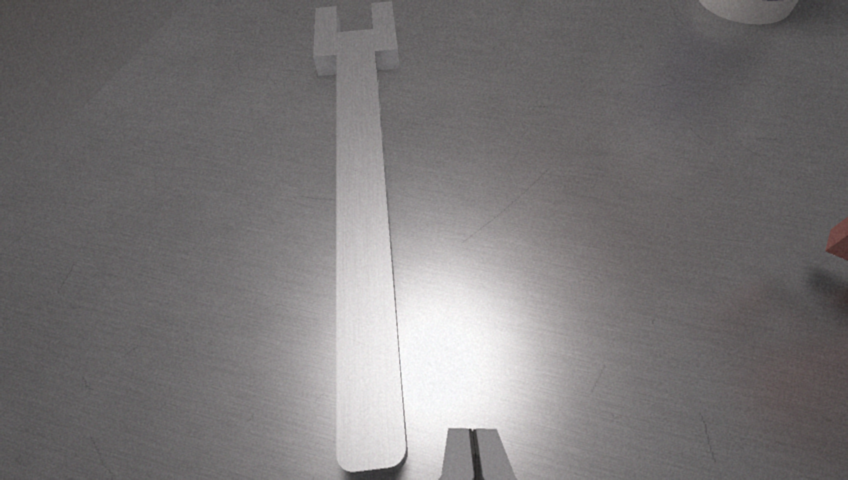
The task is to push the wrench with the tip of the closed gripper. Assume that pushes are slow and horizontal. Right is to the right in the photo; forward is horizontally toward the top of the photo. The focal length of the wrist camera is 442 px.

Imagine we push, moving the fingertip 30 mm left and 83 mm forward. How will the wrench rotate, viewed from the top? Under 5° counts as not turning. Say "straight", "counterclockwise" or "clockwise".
straight
